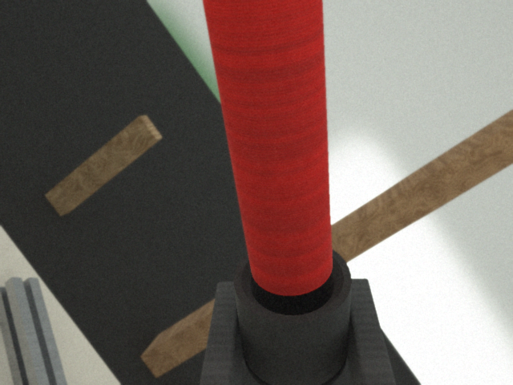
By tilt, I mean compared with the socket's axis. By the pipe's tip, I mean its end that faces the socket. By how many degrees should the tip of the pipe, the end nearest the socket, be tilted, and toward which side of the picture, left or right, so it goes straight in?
2.9° to the left
